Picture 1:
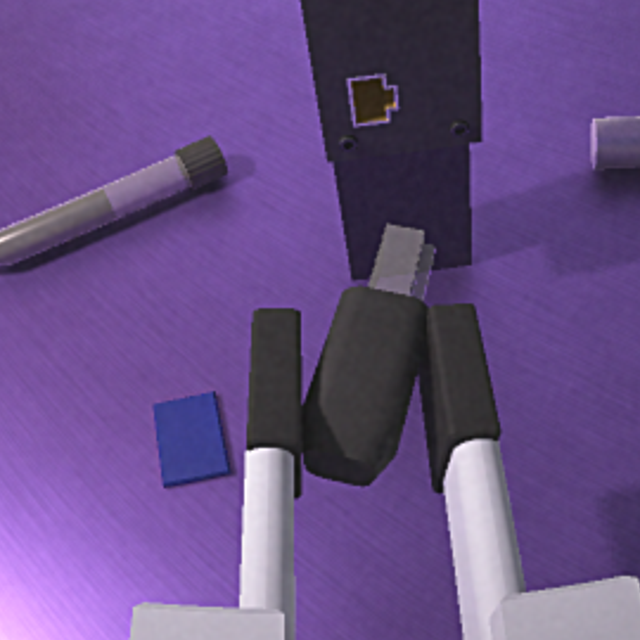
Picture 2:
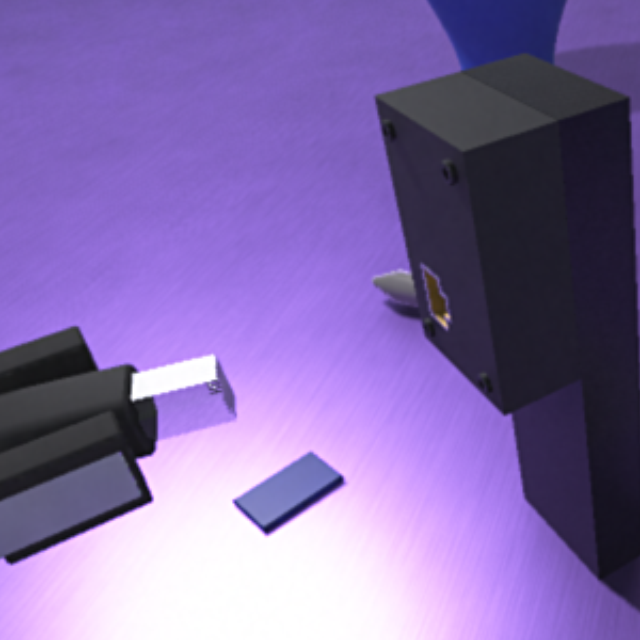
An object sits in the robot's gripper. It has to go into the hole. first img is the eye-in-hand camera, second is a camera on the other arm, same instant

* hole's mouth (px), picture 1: (369, 101)
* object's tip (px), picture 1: (403, 247)
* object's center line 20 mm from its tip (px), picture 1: (377, 339)
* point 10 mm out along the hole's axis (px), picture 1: (372, 128)
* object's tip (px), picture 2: (226, 387)
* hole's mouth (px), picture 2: (435, 297)
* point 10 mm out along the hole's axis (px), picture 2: (392, 314)
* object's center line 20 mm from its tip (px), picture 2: (115, 415)
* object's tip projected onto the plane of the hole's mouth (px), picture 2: (440, 301)
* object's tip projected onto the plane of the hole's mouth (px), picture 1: (381, 97)

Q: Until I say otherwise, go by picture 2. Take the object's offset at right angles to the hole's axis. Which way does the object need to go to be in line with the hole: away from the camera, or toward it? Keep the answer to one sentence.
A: It needs to go away from the camera.

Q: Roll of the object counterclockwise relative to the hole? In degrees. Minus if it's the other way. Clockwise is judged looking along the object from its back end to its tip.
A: -8

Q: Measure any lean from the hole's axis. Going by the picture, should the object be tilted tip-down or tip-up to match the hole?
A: tip-up

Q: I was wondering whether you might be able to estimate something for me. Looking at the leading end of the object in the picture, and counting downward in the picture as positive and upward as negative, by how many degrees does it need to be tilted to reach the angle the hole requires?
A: -8°

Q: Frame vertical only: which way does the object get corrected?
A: Toward the top

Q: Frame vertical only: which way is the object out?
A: Toward the bottom

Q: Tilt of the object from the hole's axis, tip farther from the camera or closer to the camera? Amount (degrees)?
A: 16° closer

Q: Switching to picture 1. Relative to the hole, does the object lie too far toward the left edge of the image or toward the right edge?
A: It lies too far toward the right edge.

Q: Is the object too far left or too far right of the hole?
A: right
